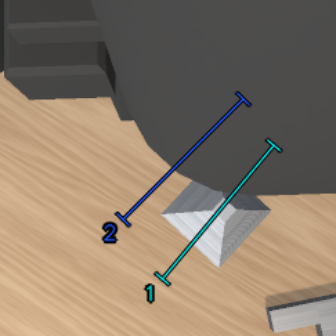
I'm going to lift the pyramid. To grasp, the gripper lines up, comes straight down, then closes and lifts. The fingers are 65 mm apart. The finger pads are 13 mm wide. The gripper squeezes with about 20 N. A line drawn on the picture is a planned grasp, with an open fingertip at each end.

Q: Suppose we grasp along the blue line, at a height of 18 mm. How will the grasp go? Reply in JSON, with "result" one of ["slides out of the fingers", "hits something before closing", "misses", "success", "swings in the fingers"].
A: {"result": "misses"}
